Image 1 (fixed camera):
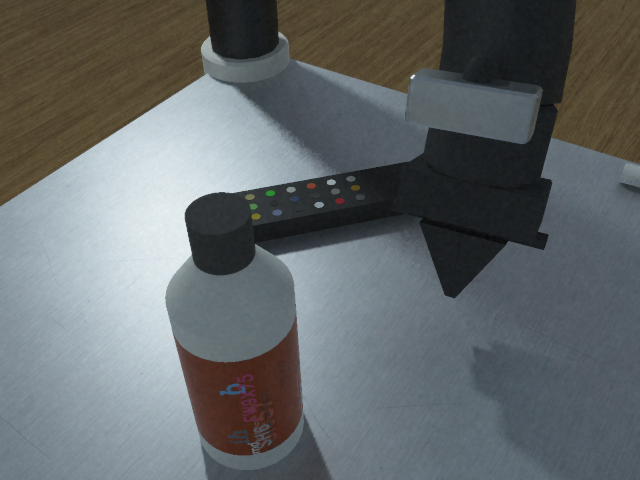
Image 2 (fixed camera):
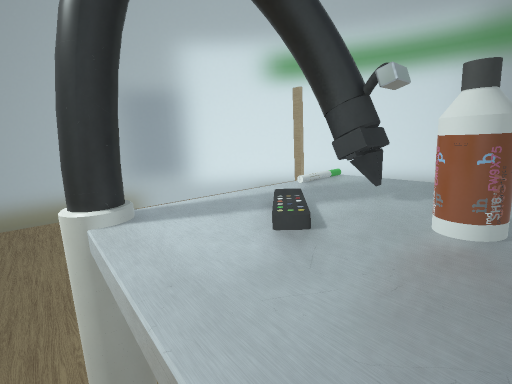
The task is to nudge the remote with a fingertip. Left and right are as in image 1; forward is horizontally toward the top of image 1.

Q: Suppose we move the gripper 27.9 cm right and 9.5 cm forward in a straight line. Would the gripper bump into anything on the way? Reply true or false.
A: false
